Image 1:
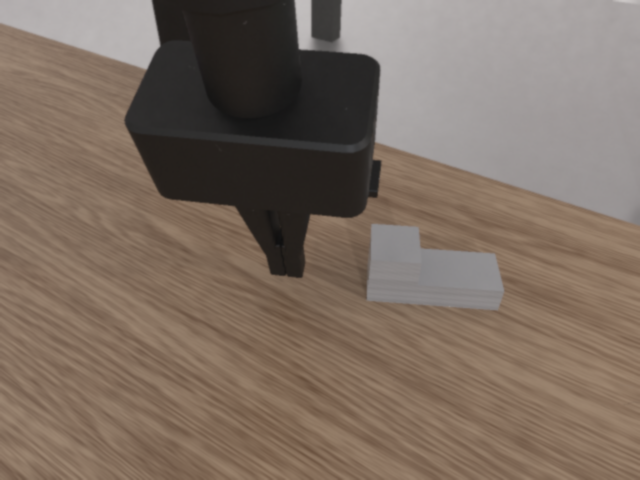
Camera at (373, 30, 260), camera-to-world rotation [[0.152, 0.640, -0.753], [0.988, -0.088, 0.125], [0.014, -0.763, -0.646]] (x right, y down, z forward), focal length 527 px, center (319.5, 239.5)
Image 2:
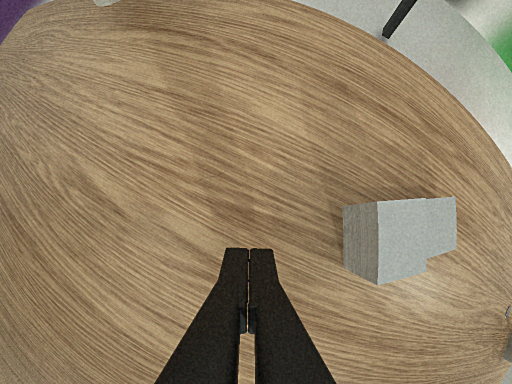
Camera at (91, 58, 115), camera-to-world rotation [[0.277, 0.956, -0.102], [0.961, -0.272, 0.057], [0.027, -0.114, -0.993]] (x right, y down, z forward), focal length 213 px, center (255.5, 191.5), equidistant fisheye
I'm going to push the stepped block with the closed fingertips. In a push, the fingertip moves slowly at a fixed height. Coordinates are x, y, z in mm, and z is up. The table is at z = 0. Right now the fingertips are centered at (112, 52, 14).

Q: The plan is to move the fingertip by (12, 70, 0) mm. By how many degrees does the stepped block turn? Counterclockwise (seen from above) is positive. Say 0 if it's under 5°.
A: 0
